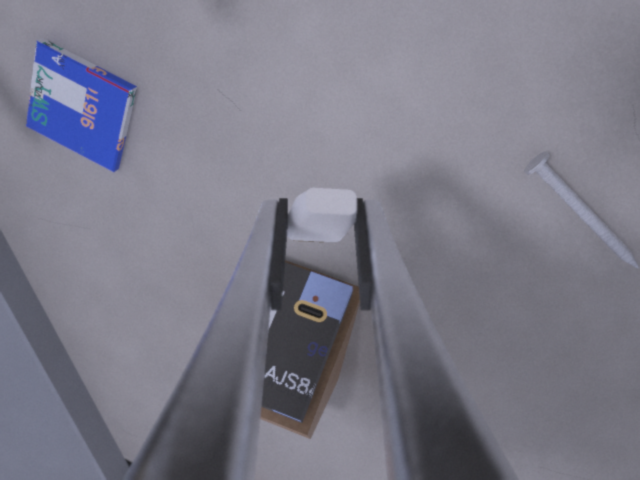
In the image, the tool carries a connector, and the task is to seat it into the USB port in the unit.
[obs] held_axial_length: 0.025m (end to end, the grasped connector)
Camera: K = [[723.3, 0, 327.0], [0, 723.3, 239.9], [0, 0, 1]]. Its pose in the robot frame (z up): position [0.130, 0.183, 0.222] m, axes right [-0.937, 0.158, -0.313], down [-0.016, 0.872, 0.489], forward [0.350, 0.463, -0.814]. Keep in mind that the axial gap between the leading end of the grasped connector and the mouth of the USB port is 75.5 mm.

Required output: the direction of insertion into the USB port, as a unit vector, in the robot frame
[0.28, 0.74, -0.62]
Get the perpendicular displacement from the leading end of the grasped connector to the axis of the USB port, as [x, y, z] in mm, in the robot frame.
[4.7, -2.2, -0.5]
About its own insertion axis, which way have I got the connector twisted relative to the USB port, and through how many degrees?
Counterclockwise, through 22 degrees.
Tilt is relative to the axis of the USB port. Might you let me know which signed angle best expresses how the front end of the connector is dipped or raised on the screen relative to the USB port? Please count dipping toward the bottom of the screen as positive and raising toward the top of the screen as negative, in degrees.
-5°
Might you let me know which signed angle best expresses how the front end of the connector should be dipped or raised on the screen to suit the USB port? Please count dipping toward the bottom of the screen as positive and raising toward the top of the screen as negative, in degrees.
+5°
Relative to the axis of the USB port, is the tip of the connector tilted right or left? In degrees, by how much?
13° left
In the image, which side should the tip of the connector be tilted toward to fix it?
Right
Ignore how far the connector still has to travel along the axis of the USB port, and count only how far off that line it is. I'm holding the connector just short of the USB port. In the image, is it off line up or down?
down
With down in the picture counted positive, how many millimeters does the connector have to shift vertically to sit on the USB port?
-2.5 mm
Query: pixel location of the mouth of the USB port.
[310, 311]
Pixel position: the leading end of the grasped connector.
[308, 236]
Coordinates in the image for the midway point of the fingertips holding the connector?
[320, 209]
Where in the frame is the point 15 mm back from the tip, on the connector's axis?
[321, 216]
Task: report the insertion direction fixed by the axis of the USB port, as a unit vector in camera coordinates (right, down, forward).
[0.04, 0.34, 0.94]
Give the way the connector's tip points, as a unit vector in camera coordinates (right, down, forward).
[-0.19, 0.25, 0.95]
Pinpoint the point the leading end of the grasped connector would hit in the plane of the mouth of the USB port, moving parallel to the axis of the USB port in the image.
[325, 318]
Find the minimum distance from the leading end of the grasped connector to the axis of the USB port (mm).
5.2
